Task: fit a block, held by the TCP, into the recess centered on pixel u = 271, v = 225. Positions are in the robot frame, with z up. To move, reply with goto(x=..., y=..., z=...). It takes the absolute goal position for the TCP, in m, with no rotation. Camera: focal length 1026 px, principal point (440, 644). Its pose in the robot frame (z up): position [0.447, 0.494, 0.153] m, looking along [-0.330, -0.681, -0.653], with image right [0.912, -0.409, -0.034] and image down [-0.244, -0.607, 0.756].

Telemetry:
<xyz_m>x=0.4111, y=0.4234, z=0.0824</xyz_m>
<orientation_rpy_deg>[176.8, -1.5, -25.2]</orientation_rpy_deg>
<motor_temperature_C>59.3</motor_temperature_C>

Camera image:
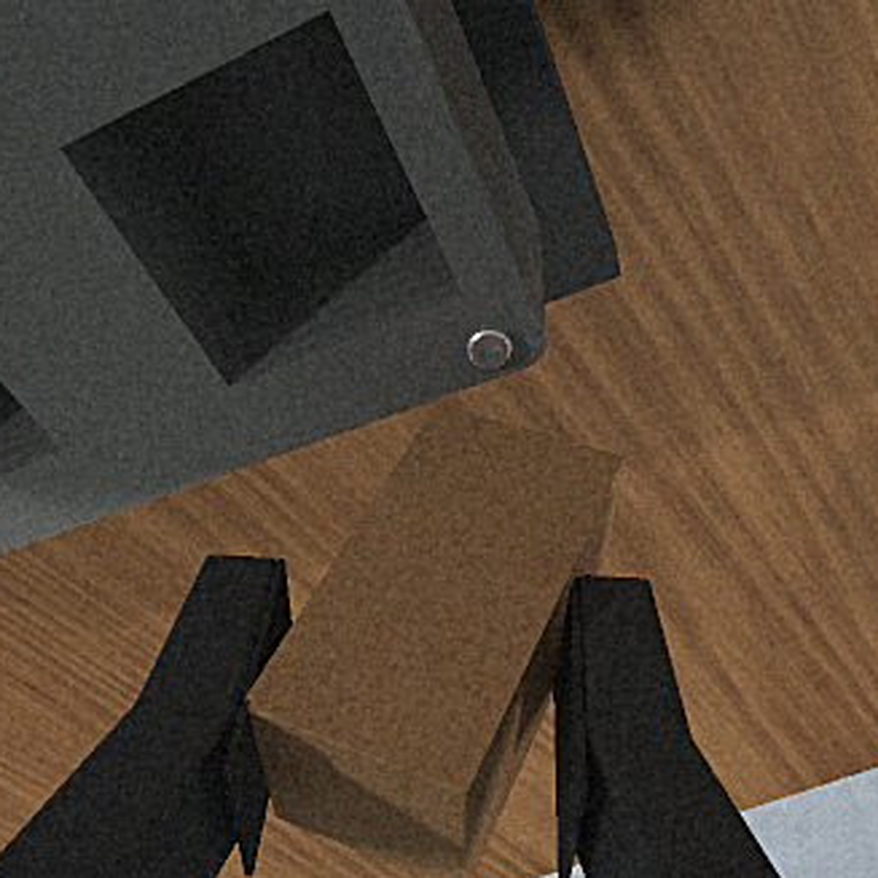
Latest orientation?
[176.8, -1.5, -25.2]
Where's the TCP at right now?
x=0.4111, y=0.4234, z=0.0824
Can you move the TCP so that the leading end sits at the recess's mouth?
goto(x=0.3984, y=0.4595, z=0.0748)
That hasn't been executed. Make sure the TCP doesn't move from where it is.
goto(x=0.4111, y=0.4234, z=0.0824)
